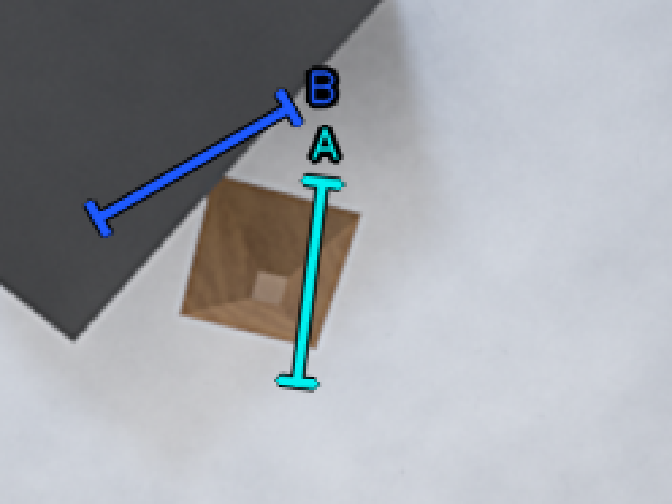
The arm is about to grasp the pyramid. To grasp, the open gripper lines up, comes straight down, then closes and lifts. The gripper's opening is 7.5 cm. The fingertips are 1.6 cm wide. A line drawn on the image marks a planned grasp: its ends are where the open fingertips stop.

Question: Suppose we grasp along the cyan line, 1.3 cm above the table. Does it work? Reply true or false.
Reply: false
